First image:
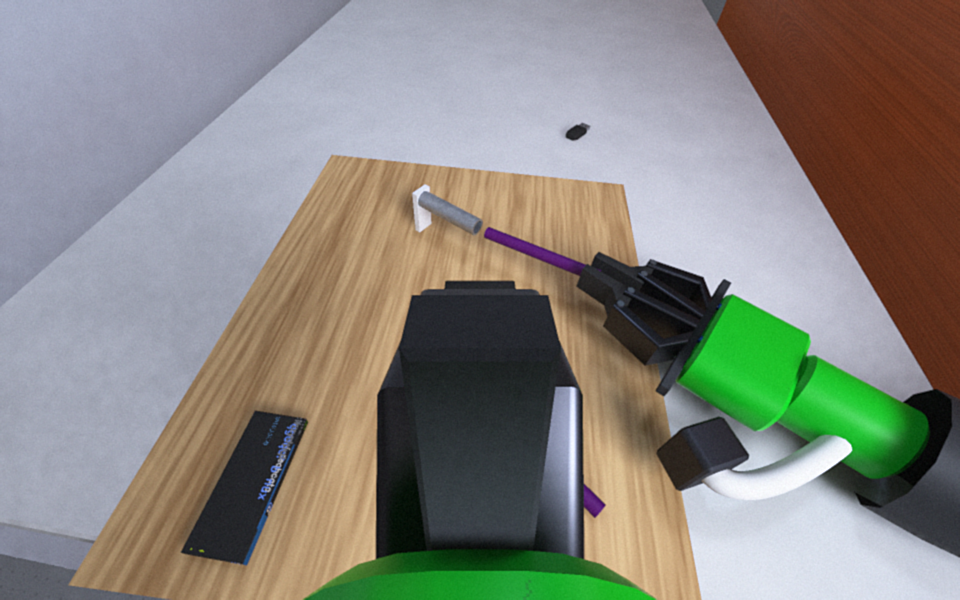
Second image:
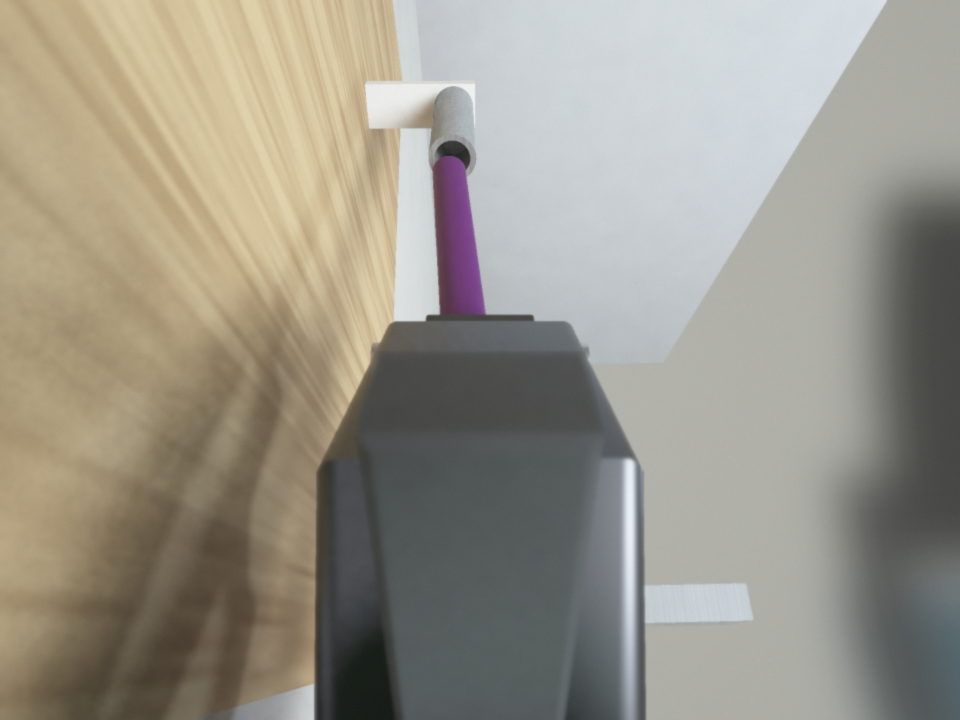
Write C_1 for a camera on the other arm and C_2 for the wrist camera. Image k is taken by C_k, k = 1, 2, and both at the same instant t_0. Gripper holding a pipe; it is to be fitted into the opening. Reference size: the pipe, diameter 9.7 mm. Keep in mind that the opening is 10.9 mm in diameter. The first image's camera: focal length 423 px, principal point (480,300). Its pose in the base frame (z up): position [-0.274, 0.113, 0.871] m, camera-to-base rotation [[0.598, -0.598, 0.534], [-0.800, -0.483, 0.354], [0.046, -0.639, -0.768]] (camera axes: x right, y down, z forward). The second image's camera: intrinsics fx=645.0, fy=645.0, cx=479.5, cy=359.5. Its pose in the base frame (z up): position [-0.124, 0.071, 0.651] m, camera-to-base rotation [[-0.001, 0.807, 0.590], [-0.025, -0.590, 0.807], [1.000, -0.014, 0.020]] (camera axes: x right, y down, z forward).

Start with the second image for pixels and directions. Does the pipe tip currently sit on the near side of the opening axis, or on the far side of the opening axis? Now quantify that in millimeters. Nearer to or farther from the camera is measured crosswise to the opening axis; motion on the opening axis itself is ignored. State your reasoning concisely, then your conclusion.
The second image: tip at (449,171), opening at (452,158)
The first image: tip at (487,232), opening at (477,227)
Let g be the gap along the axis, d the offset away from the second image's camera, and s the offset to the right in the second image
s ≈ -0.8 mm
In the second image it looks 3.7 mm out along the axis: 0.32 g + 0.95 d + 0.01 s = 3.7
In the first image it looks 8.7 mm out along the axis: 0.9 g + 0.32 d - 0.3 s = 8.7
Solving: g = 9.1 mm, d = 0.8 mm
Answer: 0.8 mm to the far side
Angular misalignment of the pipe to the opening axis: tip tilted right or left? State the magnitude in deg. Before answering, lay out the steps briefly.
Tip at (449,171)
50 mm back along its center line: (458,266)
If it were straight, that would be at (446,249)
The difference has a component of 12.8 px right
At about 4.36 px/mm, that's 12.8 / 4.36 = 2.9 mm
Its back end leans asin(2.9 / 50) = 3° that way, so its tip points left
Answer: 3° left
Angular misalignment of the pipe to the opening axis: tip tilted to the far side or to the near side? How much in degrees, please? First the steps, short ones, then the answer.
If it were straight, the pipe would be seen about 20° from end-on
It's seen about 25° from end-on
Its back end leans 25 - 20 = 5° to the far side, so its tip points to the near side
Answer: 5° to the near side
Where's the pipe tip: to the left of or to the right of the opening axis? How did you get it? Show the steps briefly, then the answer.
Tip at (449,171), opening at (452,158)
Gap along the axis ≈ 9.1 mm
Pushed straight in, it lands at (449,161)
Its miss has a component of 2.8 px left
Scale that way ≈ 3.32 px/mm
Offset = 2.8 / 3.32 = 0.8 mm
Answer: Left
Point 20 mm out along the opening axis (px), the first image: (497,238)
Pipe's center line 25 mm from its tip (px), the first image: (514,243)
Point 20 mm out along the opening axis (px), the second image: (451,183)
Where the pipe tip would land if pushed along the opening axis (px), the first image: (478,227)
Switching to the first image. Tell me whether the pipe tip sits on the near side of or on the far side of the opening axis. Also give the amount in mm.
1.1 mm to the far side
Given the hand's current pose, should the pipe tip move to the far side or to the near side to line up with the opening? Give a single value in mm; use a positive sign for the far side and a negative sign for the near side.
-1.1
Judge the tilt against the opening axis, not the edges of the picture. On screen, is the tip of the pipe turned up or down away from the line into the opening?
down
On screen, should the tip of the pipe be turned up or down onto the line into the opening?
up
